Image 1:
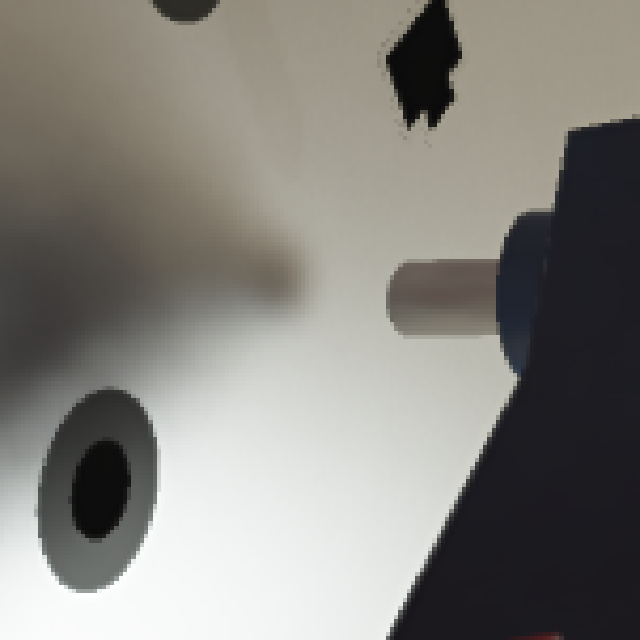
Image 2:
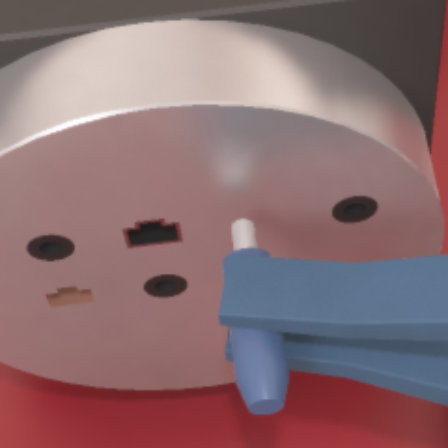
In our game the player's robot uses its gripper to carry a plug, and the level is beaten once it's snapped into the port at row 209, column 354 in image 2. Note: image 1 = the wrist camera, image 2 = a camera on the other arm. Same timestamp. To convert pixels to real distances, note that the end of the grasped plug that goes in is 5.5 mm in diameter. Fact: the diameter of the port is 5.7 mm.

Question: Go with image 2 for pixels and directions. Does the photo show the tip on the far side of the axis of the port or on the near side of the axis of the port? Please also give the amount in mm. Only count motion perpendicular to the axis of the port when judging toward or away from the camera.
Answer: near side, 10 mm
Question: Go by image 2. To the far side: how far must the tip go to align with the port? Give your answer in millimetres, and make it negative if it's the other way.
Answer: 10
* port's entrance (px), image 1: (100, 489)
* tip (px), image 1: (398, 298)
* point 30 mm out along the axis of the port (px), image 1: (549, 495)
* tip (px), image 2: (242, 223)
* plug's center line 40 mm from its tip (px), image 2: (261, 370)
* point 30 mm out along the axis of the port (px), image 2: (374, 313)
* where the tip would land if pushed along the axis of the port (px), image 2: (239, 205)
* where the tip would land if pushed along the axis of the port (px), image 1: (338, 300)
